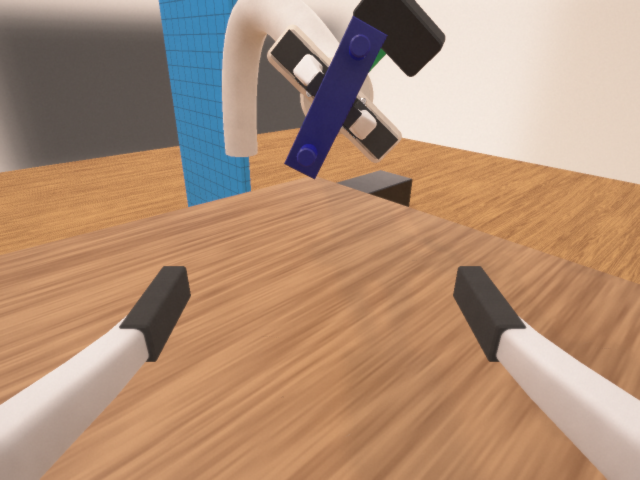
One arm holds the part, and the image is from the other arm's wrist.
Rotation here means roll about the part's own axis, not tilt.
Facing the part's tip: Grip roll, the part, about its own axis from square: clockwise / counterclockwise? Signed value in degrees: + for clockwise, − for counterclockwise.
-16
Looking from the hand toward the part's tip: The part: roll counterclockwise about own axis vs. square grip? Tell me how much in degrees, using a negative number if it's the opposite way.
-16
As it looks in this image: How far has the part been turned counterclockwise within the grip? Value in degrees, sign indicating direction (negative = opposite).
16
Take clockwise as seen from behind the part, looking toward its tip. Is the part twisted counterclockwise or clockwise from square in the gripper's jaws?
Clockwise
